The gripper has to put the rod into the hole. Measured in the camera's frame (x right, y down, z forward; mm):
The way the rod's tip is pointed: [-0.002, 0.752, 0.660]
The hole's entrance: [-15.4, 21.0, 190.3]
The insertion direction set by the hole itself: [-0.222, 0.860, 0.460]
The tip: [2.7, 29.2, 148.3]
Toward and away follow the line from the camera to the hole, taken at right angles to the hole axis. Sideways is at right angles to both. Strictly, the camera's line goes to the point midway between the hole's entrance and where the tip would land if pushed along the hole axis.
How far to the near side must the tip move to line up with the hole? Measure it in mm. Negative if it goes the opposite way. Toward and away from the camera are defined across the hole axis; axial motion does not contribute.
-38.9

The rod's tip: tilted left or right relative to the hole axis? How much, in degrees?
11 degrees right

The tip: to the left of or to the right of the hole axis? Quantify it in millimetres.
19.6 mm right

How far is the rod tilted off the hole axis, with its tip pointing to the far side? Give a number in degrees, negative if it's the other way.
+15
